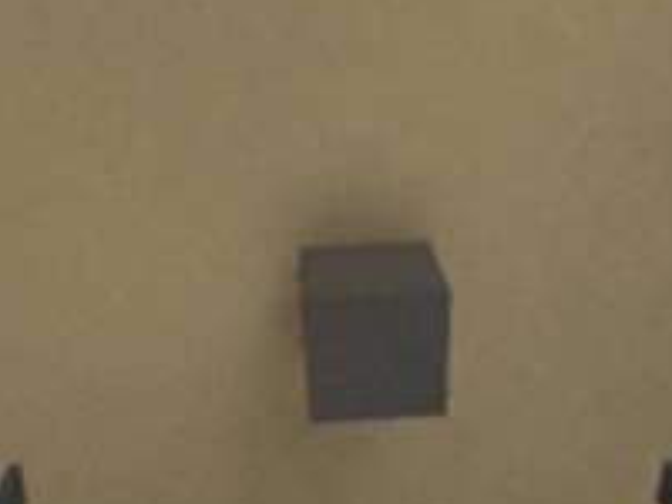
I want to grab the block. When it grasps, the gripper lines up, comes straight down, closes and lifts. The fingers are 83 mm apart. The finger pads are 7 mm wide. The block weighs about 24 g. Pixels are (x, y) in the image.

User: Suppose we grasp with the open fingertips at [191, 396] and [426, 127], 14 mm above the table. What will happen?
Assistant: It slips out as the fingers close.
